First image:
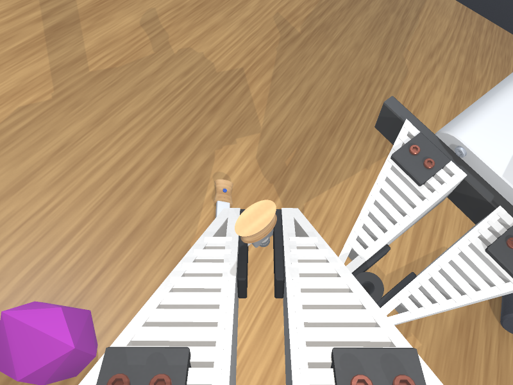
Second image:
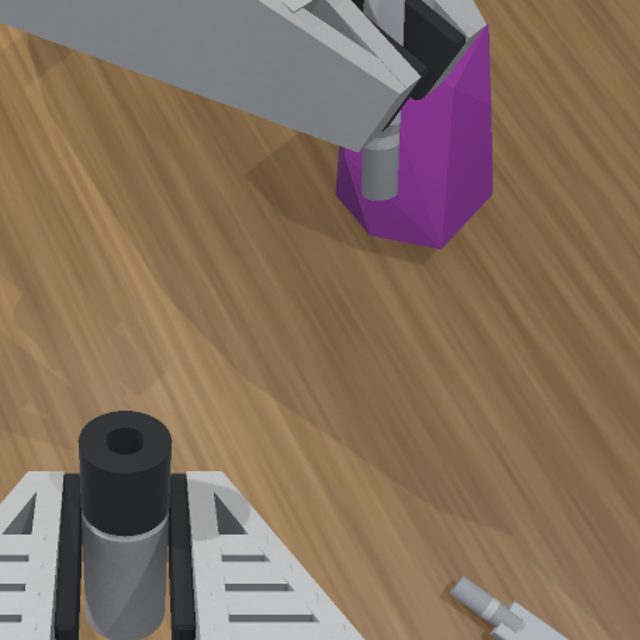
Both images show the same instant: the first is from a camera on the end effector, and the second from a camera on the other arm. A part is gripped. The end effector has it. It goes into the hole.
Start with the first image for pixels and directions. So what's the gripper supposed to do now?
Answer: Swing the part's back end 9° up in the image, pivoting on its tip. Move the part 36.8 mm right and 12.2 mm down in the image. Then push it straight in.
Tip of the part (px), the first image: x=263, y=240
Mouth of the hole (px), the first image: x=367, y=287
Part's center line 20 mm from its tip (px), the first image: x=260, y=232
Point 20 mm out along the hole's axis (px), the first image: x=377, y=277
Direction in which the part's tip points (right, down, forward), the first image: [0.06, 0.22, 0.97]
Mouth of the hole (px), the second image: x=125, y=440
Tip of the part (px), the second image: x=379, y=193
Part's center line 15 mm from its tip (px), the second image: x=382, y=74
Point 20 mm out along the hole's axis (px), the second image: x=125, y=308
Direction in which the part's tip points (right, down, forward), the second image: [0.13, 0.81, 0.58]
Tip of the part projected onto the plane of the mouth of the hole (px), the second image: x=352, y=339
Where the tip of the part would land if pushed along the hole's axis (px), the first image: x=266, y=256
